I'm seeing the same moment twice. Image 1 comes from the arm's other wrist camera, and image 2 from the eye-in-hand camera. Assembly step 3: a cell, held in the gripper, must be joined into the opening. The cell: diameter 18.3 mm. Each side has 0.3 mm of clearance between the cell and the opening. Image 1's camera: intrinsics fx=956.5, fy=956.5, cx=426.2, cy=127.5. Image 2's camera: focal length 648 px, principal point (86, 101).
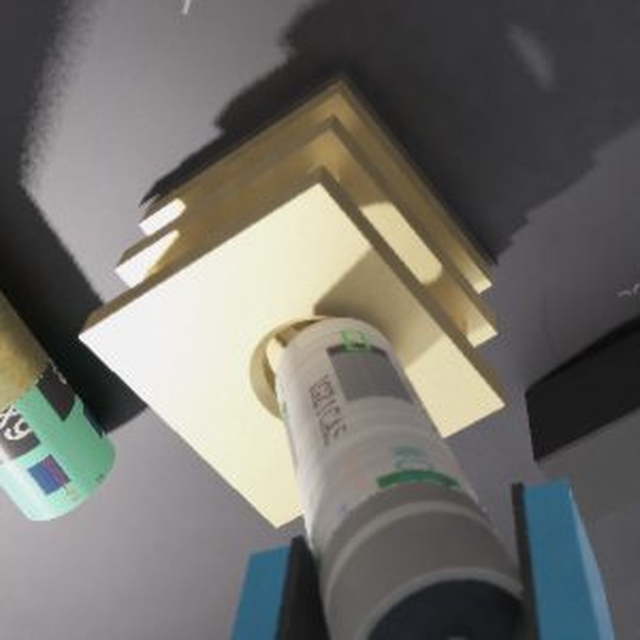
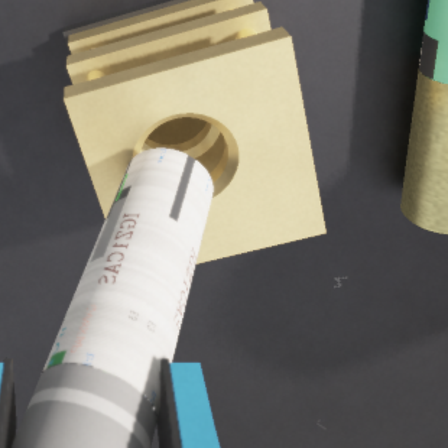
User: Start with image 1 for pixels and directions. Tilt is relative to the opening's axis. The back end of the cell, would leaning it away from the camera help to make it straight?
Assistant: Yes
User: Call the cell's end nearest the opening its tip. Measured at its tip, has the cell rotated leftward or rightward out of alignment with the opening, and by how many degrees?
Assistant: Leftward, 11.1°
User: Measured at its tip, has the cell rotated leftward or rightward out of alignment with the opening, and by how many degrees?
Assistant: Leftward, 11.1°
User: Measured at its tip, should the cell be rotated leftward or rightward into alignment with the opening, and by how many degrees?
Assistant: Rightward, 11.1°
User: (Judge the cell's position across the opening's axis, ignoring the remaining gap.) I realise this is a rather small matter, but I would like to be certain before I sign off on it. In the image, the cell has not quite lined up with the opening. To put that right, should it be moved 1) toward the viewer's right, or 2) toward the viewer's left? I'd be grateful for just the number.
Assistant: 2
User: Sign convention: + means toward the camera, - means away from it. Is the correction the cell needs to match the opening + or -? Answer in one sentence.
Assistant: The correction is -.
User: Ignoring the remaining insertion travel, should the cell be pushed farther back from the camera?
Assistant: Yes.
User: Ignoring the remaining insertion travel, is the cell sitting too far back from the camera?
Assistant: No.
